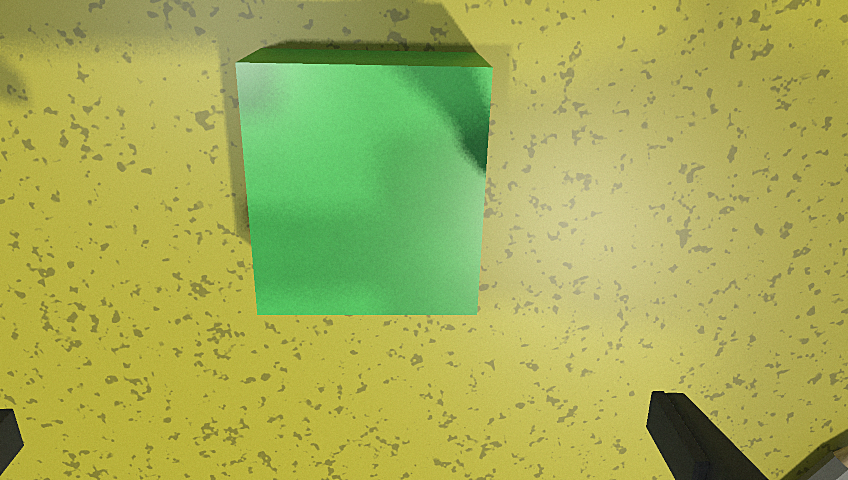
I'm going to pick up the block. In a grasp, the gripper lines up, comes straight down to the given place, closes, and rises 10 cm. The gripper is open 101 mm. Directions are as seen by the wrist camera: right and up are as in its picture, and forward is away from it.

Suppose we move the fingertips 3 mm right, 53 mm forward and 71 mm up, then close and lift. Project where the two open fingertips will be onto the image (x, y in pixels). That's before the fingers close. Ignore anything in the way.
(173, 66) and (586, 63)

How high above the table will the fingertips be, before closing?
15 mm

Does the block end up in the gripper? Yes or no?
Yes

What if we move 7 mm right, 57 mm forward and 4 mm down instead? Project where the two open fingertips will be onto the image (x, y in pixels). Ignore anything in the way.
(194, 373) and (596, 363)

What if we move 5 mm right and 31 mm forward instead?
(139, 381) and (619, 369)

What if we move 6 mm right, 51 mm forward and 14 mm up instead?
(182, 306) and (600, 297)

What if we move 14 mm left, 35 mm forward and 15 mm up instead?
(58, 308) and (529, 298)

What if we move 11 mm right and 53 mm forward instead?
(202, 362) and (616, 352)
